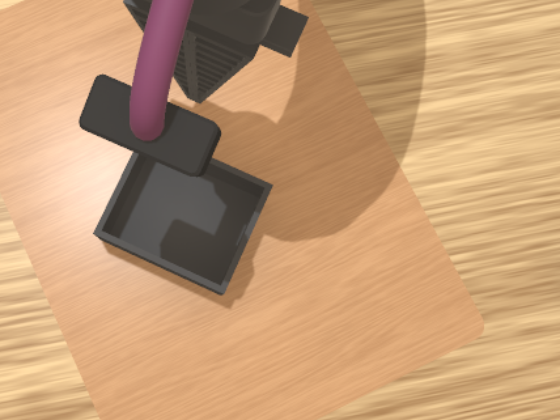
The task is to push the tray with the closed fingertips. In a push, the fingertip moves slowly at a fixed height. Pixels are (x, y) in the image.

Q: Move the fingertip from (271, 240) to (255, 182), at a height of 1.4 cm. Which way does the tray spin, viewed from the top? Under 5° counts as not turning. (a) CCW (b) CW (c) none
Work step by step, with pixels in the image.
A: In the image, it goes mostly up.
The center of mass is at (184, 214).
The push's line passes right of the center of mass.
Pushing up, right of the center of mass, turns it counterclockwise.
Answer: a
